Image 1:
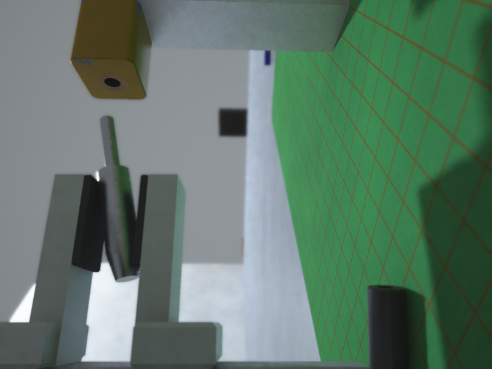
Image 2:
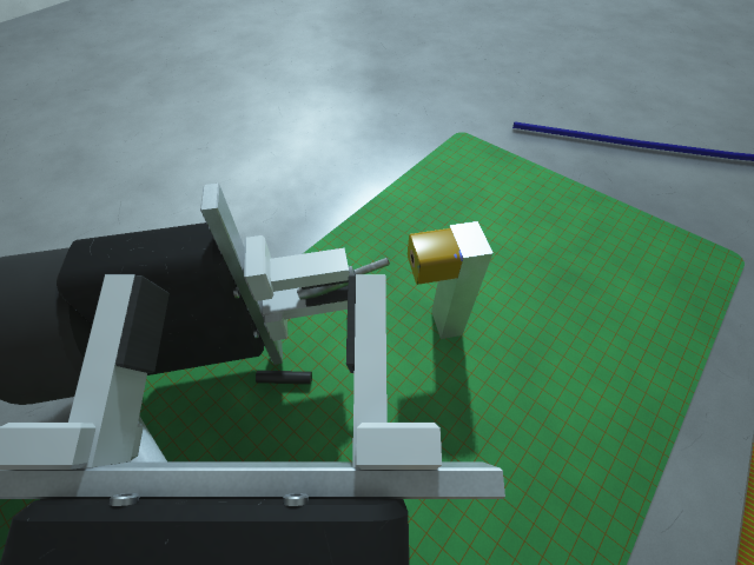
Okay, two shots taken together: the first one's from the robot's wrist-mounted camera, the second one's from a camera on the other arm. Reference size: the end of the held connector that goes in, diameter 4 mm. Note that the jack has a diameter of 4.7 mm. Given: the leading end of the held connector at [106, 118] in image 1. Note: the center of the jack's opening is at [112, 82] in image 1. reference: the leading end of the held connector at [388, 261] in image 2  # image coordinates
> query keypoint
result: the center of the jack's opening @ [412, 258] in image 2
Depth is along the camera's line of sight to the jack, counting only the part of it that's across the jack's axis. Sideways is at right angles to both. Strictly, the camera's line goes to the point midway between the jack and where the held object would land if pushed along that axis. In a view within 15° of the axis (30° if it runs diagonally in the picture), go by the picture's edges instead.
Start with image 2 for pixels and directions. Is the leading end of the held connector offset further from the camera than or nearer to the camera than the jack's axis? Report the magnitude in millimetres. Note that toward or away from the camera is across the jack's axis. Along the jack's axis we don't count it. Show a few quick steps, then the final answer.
Image 2: leading end at [388, 261], jack at [412, 258]
Image 1: leading end at [106, 118], jack at [112, 82]
Let g be the gap along the axis, d the offset away from image 2's camera, and s the offset downward in image 2
s ≈ -0.5 mm
In image 2 it looks 11.6 mm out along the axis: 0.98 g + 0.21 d = 11.6
In image 1 it looks -0.3 mm across the axis (right is positive): 0.95 d + 0.32 s = -0.3
Solving: g = 11.9 mm, d = -0.1 mm
Answer: nearer, 0.1 mm
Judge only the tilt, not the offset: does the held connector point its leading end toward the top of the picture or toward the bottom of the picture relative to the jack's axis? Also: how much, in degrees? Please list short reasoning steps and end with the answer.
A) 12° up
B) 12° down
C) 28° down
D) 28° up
Leading end at [388, 261]
30 mm back along its center line: [331, 282]
If it were straight, that would be at [328, 270]
The difference has a component of 12.7 px toward the bottom of the picture
At about 2.05 px/mm, that's 12.7 / 2.05 = 6.2 mm
Its rear end leans asin(6.2 / 30) = 12° that way, so its leading end points toward the top of the picture
Answer: A
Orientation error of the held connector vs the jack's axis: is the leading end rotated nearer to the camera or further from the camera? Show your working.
If it were straight, the held connector would be seen about 81° from end-on
It's seen about 90° from end-on
Its rear end leans 90 - 81 = 9° further from the camera, so its leading end points nearer to the camera
Answer: nearer
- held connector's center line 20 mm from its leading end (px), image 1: [114, 179]
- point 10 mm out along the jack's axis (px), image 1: [108, 111]
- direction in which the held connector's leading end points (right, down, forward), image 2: [0.94, -0.35, -0.05]
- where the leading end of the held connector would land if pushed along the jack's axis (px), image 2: [412, 257]
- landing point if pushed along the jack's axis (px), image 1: [111, 83]
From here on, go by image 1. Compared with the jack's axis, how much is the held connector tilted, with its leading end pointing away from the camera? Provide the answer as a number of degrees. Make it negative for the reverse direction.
9
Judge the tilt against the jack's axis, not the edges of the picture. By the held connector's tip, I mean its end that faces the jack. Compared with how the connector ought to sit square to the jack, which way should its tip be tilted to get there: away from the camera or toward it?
Toward it
